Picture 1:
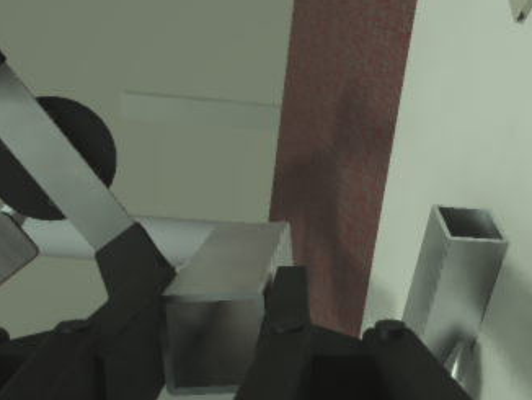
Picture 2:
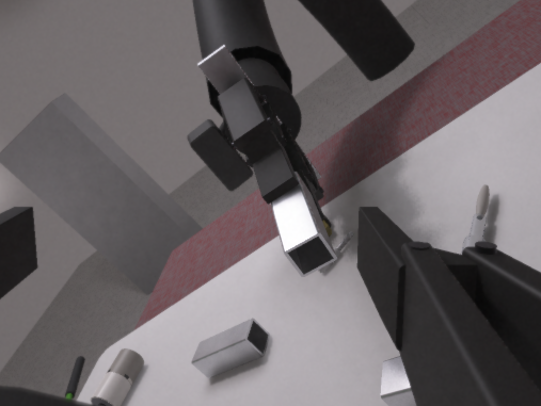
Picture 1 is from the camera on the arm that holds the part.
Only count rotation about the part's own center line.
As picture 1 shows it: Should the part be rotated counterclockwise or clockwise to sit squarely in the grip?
Clockwise
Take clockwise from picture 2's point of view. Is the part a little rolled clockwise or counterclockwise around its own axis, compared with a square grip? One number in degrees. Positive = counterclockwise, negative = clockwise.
-4
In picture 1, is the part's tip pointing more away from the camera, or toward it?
Away
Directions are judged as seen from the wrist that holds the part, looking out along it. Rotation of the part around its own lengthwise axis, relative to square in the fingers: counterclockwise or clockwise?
Counterclockwise
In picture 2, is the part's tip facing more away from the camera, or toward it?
Toward
